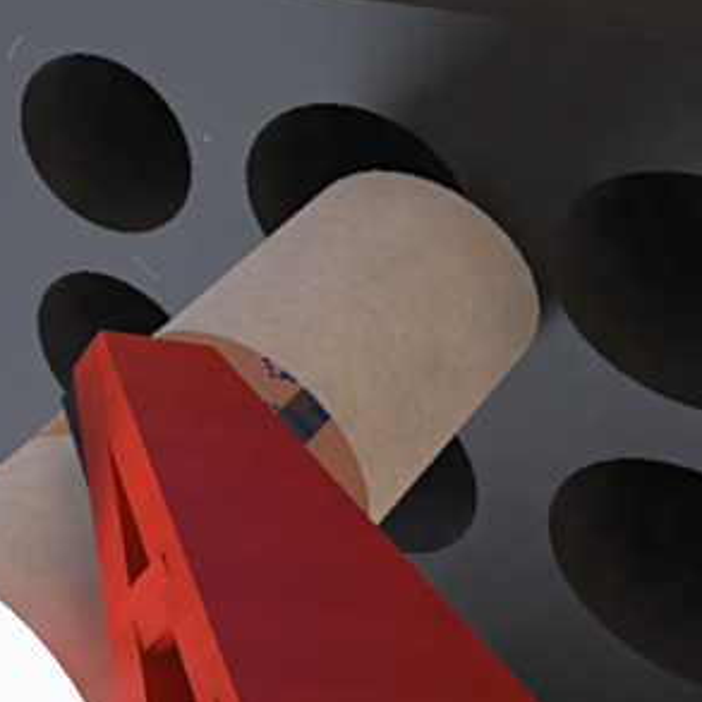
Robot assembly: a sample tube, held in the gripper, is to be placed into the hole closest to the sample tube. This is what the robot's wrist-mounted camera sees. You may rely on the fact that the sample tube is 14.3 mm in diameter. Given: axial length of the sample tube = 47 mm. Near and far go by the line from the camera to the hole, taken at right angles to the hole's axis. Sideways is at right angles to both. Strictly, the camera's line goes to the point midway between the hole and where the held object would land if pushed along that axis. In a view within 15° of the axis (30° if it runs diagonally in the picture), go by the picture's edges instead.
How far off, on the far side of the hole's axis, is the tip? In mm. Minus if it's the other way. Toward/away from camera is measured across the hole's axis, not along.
-0.5
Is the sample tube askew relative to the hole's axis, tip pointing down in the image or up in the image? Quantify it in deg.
0°
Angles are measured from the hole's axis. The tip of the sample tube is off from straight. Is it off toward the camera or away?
toward
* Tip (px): [422, 266]
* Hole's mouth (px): [353, 207]
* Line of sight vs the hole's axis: 35°
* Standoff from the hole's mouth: 0.5 mm
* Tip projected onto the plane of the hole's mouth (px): [425, 263]
